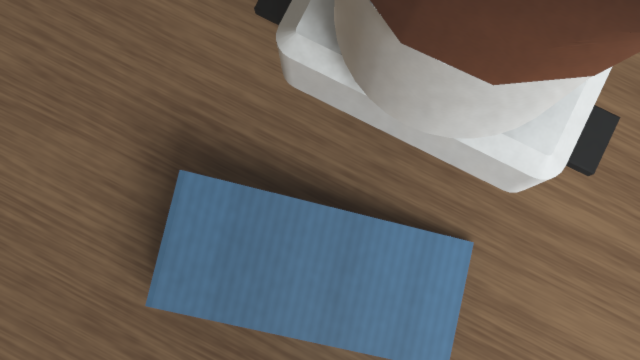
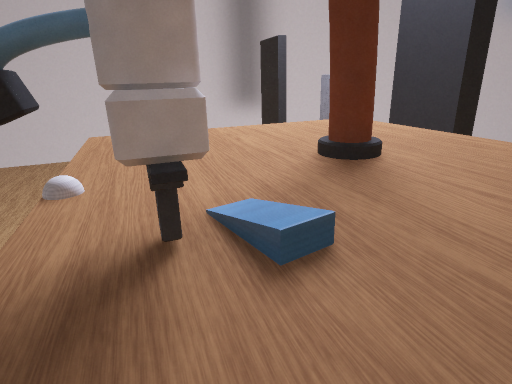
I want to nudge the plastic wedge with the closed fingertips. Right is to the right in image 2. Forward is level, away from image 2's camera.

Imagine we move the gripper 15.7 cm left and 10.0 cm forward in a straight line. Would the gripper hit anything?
Yes.
